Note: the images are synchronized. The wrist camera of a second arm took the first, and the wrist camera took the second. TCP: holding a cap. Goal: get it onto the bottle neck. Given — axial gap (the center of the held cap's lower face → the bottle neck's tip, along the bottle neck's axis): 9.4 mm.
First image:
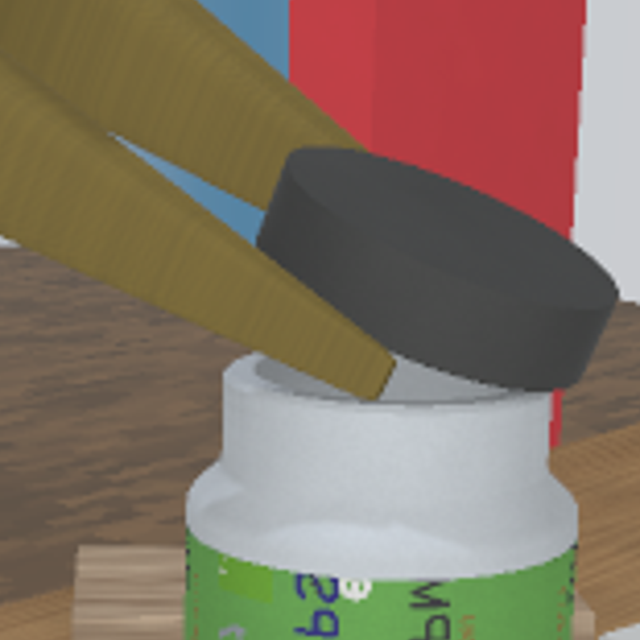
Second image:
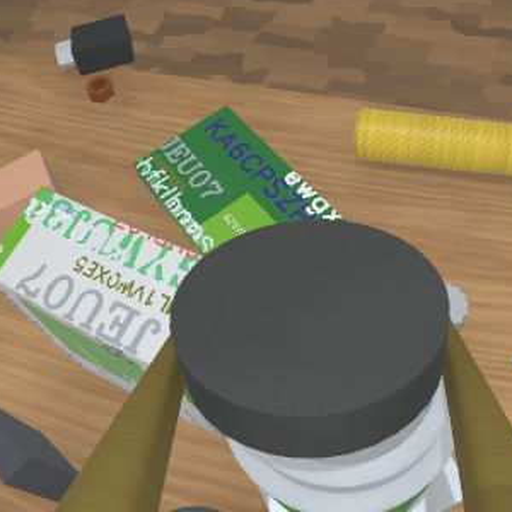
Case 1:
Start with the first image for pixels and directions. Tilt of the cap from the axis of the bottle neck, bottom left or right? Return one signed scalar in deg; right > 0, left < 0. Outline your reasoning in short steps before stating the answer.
Bottom at (421, 305)
10 mm back along its center line: (447, 243)
If it were straight, that would be at (424, 236)
The difference has a component of 23.2 px right
At about 6.95 px/mm, that's 23.2 / 6.95 = 3.3 mm
Its top leans asin(3.3 / 10) = 19° that way, so its bottom points left
Final answer: -19
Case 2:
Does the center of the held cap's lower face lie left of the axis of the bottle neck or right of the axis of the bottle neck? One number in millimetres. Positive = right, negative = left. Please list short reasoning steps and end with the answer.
Bottom at (421, 305), bottle neck at (388, 372)
Gap along the axis ≈ 9.4 mm
Pushed straight on, it lands at (418, 368)
Its miss has a component of 29.8 px right
Scale that way ≈ 6.87 px/mm
Offset = 29.8 / 6.87 = 4.3 mm
Final answer: 4.3
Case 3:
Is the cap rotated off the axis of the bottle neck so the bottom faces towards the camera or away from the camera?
Away
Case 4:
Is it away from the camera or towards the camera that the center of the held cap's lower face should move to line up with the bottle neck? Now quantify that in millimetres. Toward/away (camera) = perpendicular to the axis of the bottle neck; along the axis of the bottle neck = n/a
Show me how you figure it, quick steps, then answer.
The first image: bottom at (421, 305), bottle neck at (388, 372)
The second image: bottom at (312, 349), bottle neck at (340, 374)
Let g be the gap along the axis, d the offset away from the first image's camera, and s the offset to the right in the first image
s ≈ 4.3 mm
In the first image it looks 9.9 mm out along the axis: 0.98 g + 0.19 d = 9.9
In the second image it looks -5.0 mm across the axis (right is positive): -0.93 d - 0.37 s = -5.0
Solving: g = 9.4 mm, d = 3.7 mm
Final answer: 3.7 mm towards
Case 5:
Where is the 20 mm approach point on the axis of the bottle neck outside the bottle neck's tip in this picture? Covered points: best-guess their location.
(393, 234)
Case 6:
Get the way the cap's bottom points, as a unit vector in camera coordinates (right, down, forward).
[-0.38, 0.85, 0.36]
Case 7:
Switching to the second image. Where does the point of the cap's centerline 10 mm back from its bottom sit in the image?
(309, 314)
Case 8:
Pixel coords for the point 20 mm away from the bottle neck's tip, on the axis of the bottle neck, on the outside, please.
(338, 341)
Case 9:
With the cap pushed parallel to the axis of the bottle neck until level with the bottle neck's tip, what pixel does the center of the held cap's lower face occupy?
(315, 364)
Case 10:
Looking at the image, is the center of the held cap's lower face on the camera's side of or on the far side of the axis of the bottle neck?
Far side
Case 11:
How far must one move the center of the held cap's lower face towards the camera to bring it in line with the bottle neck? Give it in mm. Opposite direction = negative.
3.0
